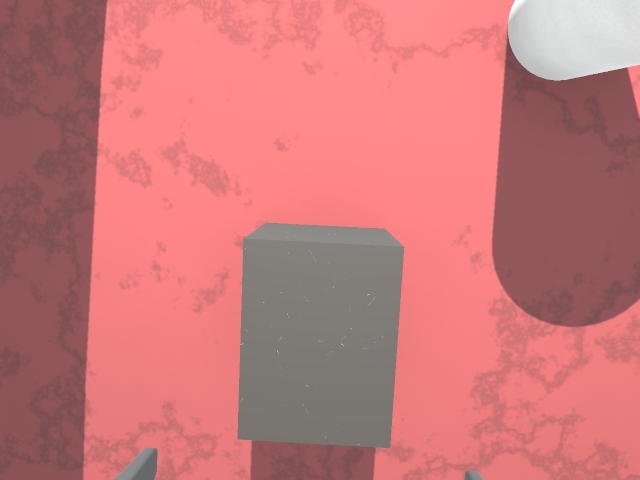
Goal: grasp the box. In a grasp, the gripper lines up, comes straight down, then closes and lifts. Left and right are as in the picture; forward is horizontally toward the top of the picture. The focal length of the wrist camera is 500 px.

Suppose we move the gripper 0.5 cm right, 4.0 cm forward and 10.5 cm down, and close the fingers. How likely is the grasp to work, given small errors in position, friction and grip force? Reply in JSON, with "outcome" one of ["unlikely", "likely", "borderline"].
{"outcome": "likely"}
